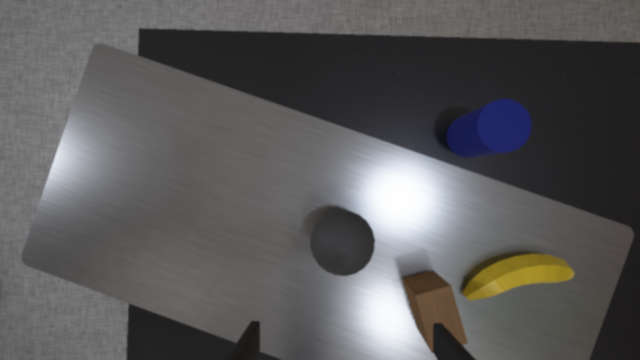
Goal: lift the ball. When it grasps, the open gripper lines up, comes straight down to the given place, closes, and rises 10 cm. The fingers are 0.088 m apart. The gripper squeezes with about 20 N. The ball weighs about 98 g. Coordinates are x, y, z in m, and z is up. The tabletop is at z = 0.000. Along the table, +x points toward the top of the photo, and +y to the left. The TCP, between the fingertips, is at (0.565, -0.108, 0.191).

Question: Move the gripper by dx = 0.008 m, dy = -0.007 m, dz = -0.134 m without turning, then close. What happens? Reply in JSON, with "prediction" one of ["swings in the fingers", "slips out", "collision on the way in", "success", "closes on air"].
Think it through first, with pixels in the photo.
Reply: Open fingertips: (299, 253) and (389, 254)
Their height above the table: 0.057 m
Way in: clear.
The fingers overlap it by 0.011 m from their tips.
They meet a corner or a slope.
That's too steep for friction to hold.
Answer: {"prediction": "slips out"}

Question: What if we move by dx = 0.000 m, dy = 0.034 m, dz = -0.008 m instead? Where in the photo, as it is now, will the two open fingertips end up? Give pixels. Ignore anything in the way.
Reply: (200, 327) and (362, 329)

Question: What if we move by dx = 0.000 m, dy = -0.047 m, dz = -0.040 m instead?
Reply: (345, 303) and (482, 304)

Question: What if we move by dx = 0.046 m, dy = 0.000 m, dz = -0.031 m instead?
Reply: (271, 234) and (414, 234)

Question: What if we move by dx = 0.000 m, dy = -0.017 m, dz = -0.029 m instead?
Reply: (299, 310) and (443, 312)
